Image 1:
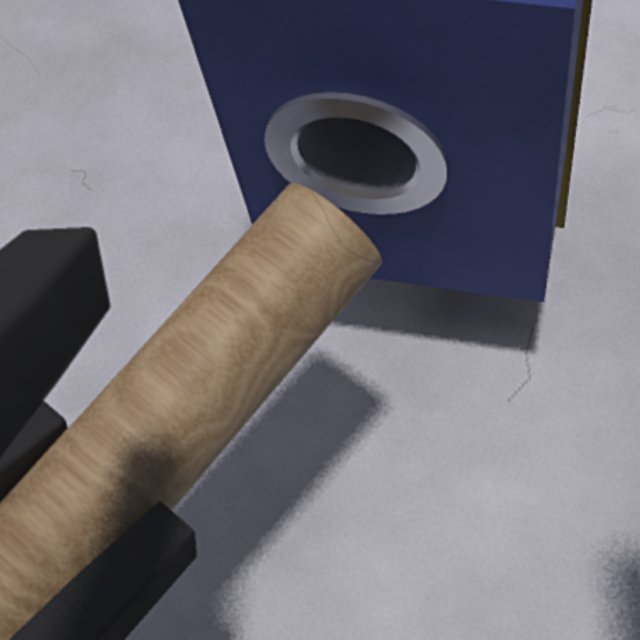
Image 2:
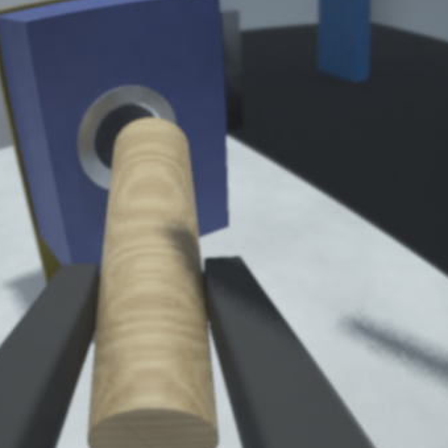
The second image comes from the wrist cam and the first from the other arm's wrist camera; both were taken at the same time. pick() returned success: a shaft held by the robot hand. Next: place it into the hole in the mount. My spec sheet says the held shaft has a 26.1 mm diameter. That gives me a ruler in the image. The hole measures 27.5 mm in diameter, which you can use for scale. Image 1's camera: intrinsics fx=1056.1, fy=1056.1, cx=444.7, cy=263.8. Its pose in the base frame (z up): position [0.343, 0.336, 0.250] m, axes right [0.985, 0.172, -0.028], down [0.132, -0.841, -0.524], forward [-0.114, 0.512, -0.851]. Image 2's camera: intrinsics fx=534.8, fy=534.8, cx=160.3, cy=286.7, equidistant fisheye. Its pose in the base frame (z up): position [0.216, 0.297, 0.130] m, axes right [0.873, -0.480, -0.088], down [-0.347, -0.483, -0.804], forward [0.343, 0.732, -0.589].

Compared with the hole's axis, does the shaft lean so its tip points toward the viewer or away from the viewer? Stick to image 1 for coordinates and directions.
toward
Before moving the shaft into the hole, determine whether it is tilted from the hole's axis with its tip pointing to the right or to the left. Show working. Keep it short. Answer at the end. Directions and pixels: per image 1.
Tip at [334, 225]
50 mm back along its center line: [176, 406]
If it were straight, that would be at [275, 440]
The difference has a component of 108.9 px to the left
At about 5.15 px/mm, that's 108.9 / 5.15 = 21.1 mm
Its tail end leans asin(21.1 / 50) = 25° that way, so its tip points to the right
Final answer: right
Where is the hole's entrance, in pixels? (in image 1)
[355, 160]
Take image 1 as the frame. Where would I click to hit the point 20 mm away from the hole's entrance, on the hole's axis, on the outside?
[335, 233]
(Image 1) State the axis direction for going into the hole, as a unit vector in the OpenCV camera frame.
[0.17, -0.84, 0.51]
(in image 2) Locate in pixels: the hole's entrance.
[129, 139]
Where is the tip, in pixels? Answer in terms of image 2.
[151, 150]
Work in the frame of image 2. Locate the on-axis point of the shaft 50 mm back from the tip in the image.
[151, 240]
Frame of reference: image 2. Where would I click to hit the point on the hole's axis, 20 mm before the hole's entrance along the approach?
[154, 154]
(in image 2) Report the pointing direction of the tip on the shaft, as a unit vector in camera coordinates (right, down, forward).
[-0.02, -0.70, 0.72]
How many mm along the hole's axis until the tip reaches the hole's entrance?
18.6 mm
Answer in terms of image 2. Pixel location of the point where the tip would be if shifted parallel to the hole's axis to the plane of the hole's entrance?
[128, 137]
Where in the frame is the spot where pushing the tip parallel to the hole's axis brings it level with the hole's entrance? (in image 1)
[353, 157]
